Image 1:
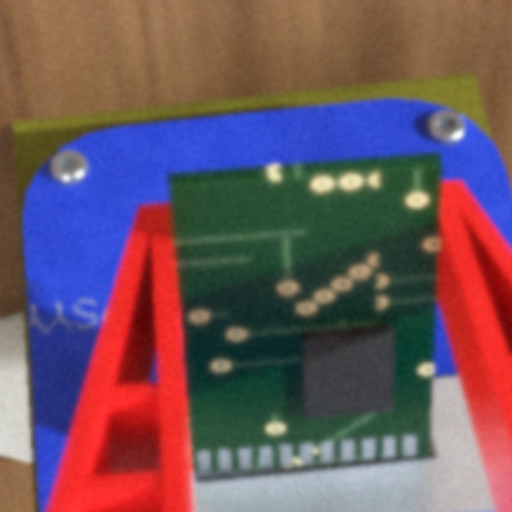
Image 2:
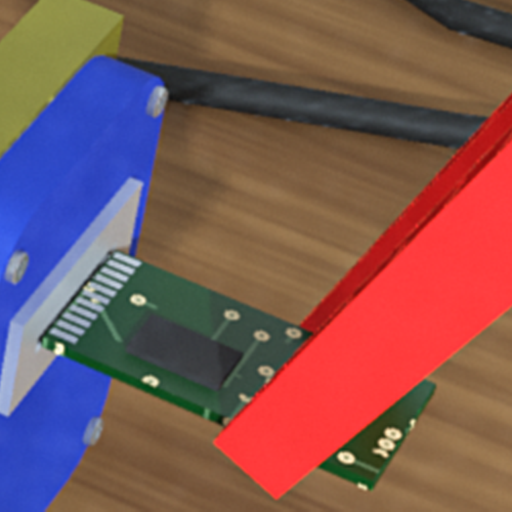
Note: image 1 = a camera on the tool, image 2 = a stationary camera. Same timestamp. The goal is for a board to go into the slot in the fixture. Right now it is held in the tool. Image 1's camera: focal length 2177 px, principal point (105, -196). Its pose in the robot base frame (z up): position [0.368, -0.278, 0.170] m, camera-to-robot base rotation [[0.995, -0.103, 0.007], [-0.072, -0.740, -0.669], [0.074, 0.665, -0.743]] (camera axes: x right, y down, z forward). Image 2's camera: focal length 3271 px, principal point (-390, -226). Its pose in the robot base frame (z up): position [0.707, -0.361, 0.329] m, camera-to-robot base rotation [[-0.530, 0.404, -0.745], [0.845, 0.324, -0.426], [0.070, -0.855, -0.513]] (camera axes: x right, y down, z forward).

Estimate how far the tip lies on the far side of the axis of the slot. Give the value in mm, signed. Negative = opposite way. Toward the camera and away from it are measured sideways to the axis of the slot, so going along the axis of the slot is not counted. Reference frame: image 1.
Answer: 0
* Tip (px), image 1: (310, 457)
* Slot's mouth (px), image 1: (311, 458)
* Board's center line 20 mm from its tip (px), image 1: (308, 340)
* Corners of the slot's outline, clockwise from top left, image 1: (191, 462), (428, 437), (432, 454), (193, 480)
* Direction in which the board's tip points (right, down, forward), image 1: [0.08, 0.74, 0.67]
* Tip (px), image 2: (78, 296)
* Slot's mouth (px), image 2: (76, 296)
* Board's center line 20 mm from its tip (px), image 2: (219, 357)
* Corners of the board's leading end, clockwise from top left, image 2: (115, 249), (113, 258), (40, 346), (41, 336)
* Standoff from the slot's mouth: 0 mm
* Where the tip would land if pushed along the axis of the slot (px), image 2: (77, 296)
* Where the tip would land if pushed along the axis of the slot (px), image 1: (310, 458)
